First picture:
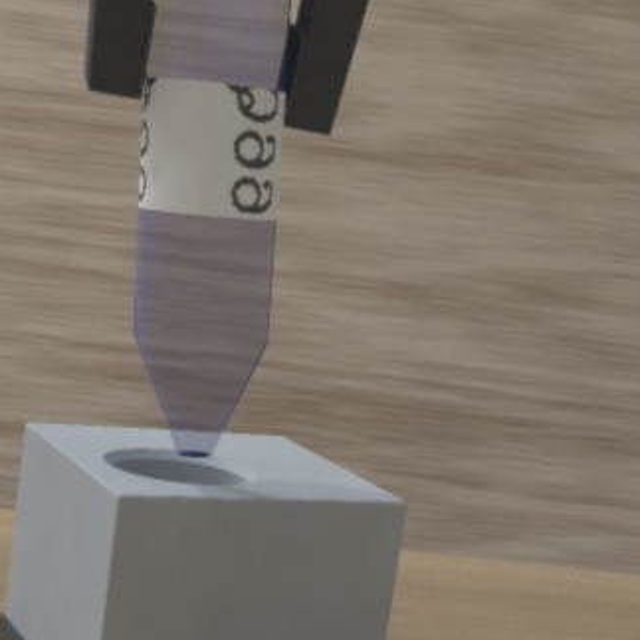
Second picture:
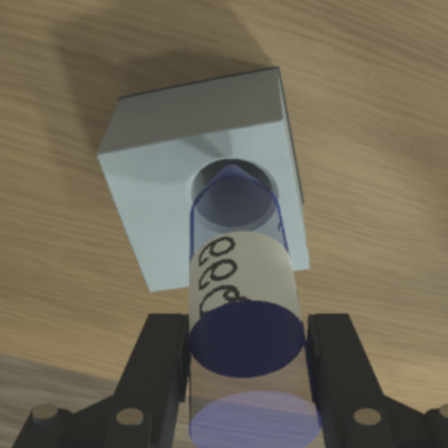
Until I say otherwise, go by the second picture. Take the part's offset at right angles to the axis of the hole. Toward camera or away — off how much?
13 mm toward the camera.
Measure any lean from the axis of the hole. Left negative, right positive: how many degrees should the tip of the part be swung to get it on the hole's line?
4°
